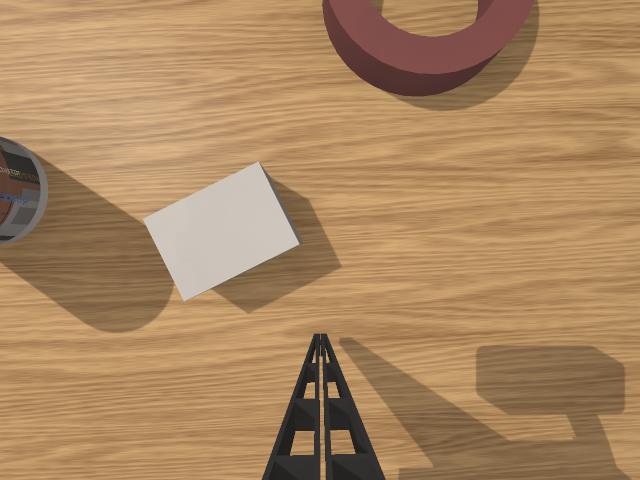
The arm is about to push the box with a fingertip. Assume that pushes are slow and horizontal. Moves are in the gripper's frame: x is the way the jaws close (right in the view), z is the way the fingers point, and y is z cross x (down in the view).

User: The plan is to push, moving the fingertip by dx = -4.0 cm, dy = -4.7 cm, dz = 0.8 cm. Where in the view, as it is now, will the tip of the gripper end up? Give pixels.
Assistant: (244, 249)

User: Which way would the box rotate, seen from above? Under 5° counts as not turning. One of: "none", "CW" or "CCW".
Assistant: none
